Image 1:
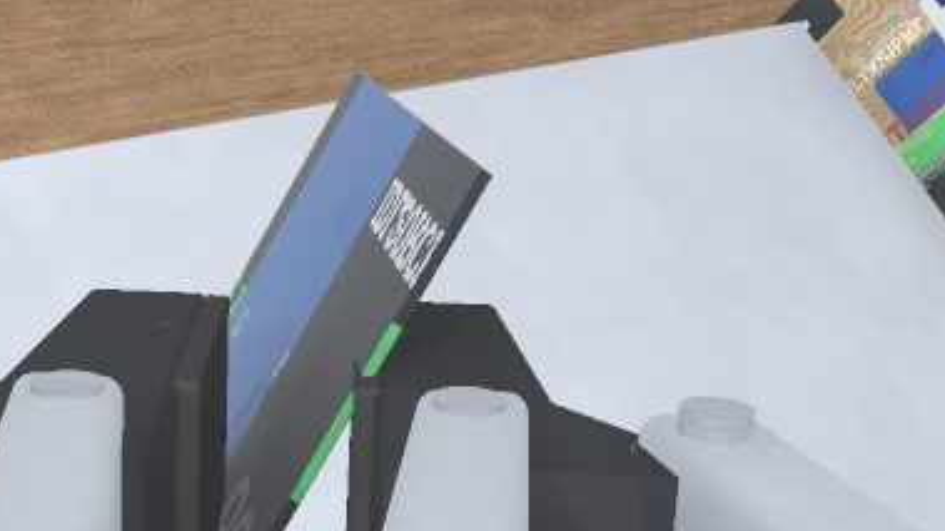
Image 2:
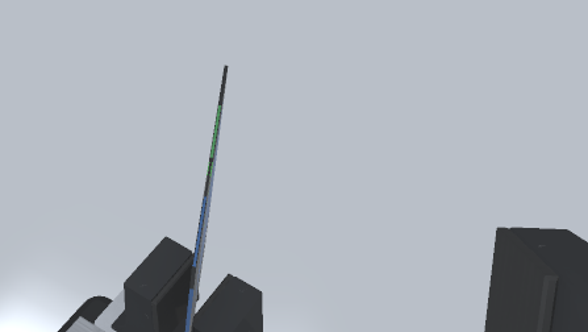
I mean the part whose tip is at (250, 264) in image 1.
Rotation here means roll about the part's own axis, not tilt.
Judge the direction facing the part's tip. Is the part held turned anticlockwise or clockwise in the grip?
anticlockwise
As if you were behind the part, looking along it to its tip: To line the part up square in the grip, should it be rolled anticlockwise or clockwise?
anticlockwise
